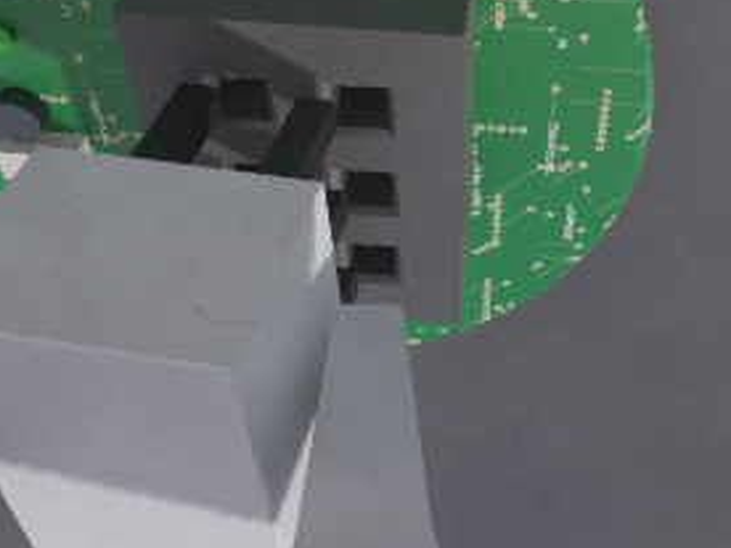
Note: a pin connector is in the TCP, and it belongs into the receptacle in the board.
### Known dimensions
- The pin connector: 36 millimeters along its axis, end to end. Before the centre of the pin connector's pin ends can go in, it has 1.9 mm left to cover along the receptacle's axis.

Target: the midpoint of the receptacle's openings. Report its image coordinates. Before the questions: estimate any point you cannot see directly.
[310, 190]

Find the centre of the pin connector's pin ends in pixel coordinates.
[276, 193]

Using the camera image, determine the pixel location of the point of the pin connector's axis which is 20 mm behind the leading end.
[201, 340]

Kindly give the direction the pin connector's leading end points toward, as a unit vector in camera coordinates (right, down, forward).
[0.16, -0.65, 0.74]

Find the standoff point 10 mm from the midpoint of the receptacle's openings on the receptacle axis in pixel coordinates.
[291, 261]

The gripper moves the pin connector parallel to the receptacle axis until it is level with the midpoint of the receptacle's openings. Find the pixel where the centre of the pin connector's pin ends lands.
[280, 180]

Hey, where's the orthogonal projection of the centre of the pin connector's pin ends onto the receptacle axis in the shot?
[306, 203]

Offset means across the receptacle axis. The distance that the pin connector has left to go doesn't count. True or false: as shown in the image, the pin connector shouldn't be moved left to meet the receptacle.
True

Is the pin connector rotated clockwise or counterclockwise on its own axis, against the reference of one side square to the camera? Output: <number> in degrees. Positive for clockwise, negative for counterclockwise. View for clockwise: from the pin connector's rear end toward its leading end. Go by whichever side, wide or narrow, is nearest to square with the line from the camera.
-26.6

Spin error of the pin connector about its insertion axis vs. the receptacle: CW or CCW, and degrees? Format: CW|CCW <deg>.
CCW 2.5

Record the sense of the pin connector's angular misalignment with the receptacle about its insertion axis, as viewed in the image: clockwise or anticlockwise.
anticlockwise

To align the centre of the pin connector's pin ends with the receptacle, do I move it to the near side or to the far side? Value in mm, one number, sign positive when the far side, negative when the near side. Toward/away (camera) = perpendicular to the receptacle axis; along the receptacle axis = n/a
0
